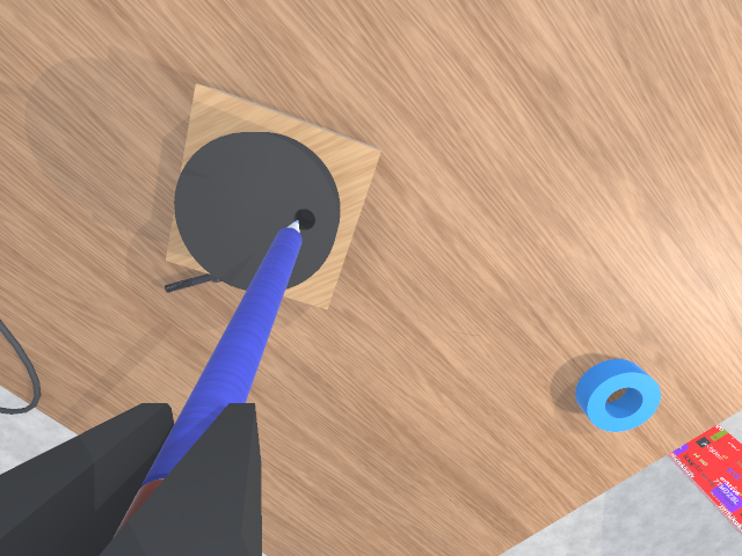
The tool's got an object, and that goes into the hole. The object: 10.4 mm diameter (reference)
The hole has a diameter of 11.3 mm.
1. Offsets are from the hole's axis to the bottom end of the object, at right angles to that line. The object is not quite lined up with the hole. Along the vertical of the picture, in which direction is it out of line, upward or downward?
Upward
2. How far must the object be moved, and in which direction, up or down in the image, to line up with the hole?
5 mm down
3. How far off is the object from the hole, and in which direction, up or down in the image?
5 mm up
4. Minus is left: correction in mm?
-1 mm
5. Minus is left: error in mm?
1 mm
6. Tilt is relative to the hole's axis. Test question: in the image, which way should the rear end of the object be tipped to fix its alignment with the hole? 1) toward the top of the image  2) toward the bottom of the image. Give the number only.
1
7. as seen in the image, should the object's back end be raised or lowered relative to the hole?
it should be raised.
